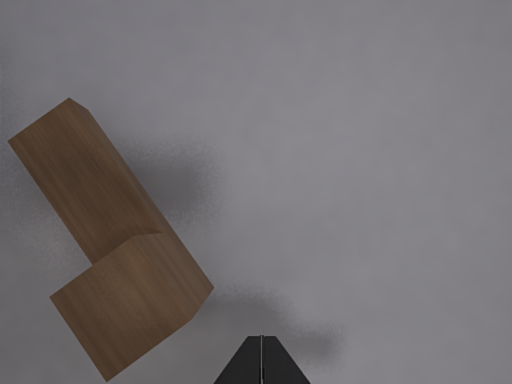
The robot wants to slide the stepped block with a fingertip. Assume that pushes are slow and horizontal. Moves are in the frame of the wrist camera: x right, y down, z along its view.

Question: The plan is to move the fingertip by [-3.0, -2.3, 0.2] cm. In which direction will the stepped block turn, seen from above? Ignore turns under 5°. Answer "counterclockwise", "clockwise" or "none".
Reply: none

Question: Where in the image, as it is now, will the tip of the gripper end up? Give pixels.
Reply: [187, 289]

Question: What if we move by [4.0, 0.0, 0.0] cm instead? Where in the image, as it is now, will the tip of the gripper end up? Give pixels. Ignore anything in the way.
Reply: [363, 350]
